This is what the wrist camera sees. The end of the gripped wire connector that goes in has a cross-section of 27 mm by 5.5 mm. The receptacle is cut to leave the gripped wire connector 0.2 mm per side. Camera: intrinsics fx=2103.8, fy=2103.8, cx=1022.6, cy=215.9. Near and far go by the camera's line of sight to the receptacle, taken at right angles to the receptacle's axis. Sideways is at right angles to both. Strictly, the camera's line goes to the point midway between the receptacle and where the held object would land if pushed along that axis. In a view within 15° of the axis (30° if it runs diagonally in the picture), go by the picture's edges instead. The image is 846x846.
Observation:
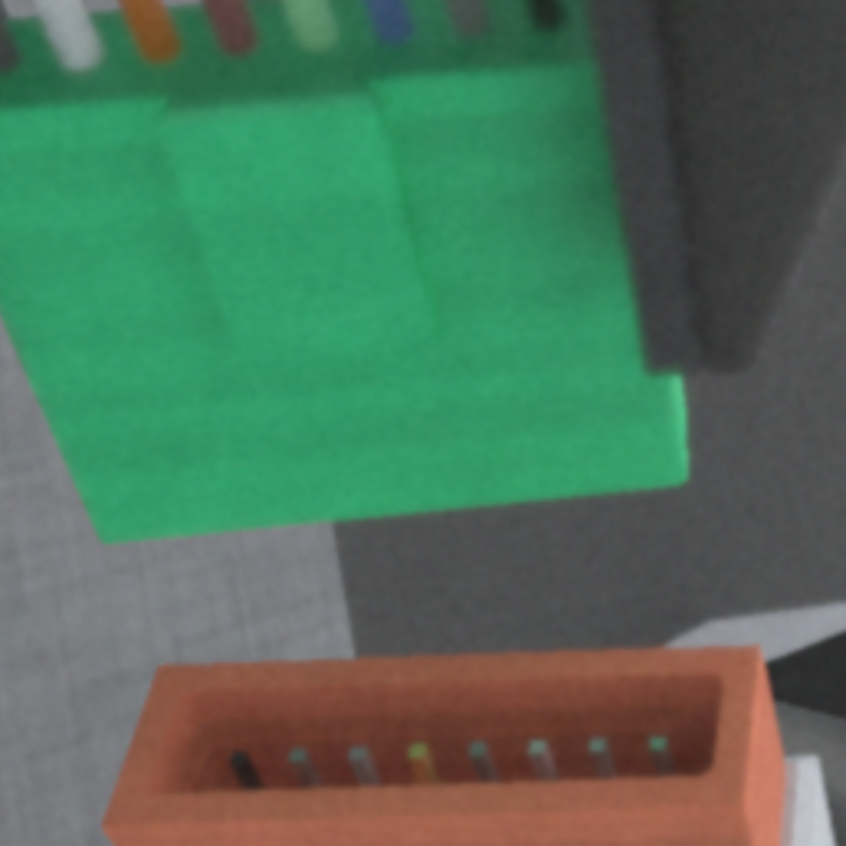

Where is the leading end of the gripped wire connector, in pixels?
(402, 474)
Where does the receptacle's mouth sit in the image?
(440, 732)
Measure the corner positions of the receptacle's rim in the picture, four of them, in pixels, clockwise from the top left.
(180, 690), (724, 672), (712, 776), (145, 794)
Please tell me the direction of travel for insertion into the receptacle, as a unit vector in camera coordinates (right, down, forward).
[0.04, 0.74, 0.67]
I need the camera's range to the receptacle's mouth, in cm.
11.0 cm
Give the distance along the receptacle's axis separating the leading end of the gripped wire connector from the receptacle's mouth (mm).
12
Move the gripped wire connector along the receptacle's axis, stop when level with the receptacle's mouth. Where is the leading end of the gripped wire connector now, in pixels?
(455, 622)
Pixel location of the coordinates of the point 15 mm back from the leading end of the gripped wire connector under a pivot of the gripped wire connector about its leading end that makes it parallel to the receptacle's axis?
(318, 244)
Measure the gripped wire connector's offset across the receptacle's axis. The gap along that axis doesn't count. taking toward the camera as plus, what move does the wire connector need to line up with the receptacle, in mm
+6 mm
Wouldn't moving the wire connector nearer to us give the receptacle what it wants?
Yes
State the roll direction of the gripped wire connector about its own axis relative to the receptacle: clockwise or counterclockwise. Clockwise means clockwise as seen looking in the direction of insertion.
counterclockwise
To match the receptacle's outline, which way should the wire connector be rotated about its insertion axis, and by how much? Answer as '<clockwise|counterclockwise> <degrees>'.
clockwise 8
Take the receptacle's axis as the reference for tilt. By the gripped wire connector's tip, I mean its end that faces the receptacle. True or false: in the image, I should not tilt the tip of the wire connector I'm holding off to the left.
True
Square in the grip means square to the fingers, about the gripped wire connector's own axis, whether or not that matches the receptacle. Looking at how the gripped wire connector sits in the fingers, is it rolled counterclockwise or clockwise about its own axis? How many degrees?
8° counterclockwise
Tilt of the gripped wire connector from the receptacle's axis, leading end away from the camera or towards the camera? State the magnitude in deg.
1° away
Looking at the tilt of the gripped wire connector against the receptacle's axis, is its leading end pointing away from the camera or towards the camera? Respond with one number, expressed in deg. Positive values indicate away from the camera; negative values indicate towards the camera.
1
